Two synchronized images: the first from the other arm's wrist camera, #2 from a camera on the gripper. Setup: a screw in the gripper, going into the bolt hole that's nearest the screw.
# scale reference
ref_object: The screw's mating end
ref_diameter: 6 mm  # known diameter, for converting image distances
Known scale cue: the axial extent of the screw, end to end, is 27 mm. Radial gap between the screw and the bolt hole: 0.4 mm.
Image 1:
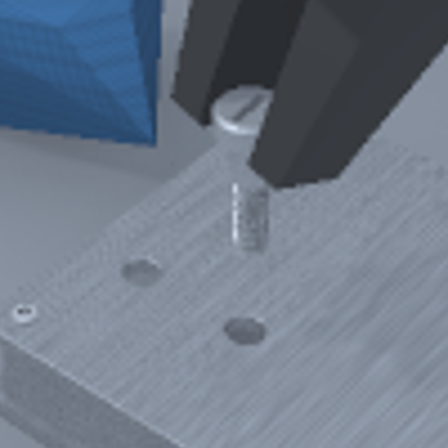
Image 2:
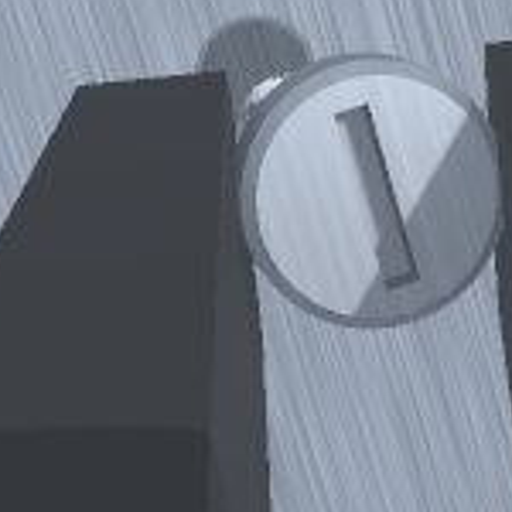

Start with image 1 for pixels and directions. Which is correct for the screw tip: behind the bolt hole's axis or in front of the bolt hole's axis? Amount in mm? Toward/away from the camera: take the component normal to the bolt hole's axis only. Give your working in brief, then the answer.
Leading end at [251, 243], bolt hole at [245, 329]
Gap along the axis ≈ 18.7 mm
Pushed straight in, it lands at [243, 331]
Its miss has a component of 2.0 px toward the viewer
Scale that way ≈ 4.12 px/mm
Offset = 2.0 / 4.12 = 0.5 mm
Final answer: 0.5 mm in front

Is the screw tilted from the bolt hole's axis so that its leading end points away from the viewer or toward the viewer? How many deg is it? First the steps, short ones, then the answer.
Leading end at [251, 243]
20 mm back along its center line: [250, 145]
If it were straight, that would be at [259, 142]
The difference has a component of 3.7 px toward the viewer
At about 3.87 px/mm, that's 3.7 / 3.87 = 1.0 mm
Its tail end leans asin(1.0 / 20) = 3° that way, so its leading end points away from the viewer
Final answer: 3 degrees away

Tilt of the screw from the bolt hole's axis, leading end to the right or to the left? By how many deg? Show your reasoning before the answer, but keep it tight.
Leading end at [251, 243]
20 mm back along its center line: [250, 145]
If it were straight, that would be at [259, 142]
The difference has a component of 8.7 px to the left
At about 6.57 px/mm, that's 8.7 / 6.57 = 1.3 mm
Its tail end leans asin(1.3 / 20) = 4° that way, so its leading end points to the right
Final answer: 4 degrees right
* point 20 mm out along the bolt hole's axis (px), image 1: [253, 235]
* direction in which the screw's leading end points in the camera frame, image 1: [0.06, 0.82, 0.57]
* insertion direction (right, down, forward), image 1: [-0.01, 0.84, 0.54]
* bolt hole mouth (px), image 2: [255, 77]
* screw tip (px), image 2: [290, 127]
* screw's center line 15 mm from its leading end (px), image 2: [332, 161]
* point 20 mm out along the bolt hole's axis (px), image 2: [297, 141]
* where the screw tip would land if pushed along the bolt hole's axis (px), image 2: [252, 69]

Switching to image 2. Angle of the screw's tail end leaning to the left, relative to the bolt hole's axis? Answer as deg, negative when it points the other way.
0
